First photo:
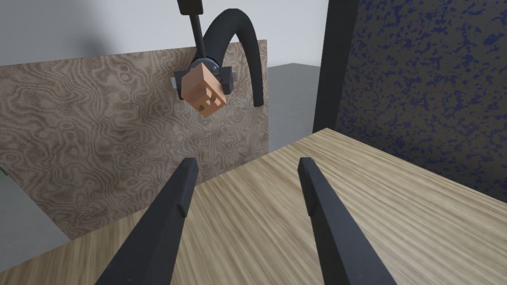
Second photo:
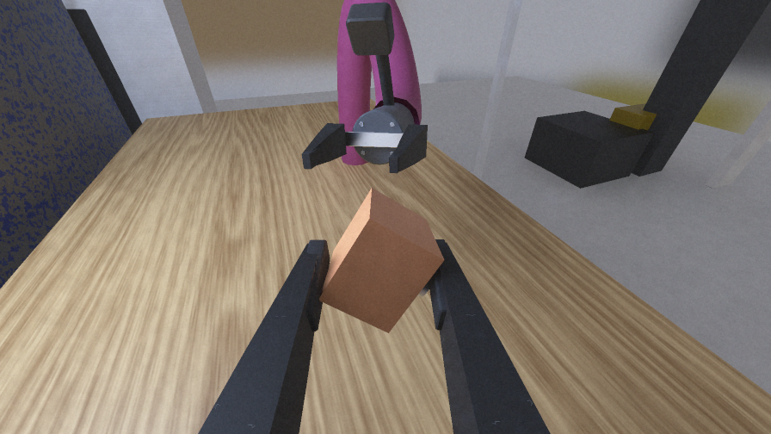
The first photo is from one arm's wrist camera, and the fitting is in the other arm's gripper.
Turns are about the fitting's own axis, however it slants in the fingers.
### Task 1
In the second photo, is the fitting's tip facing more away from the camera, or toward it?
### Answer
Away
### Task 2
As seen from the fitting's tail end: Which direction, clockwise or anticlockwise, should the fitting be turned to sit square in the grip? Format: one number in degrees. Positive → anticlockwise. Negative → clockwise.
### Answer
31
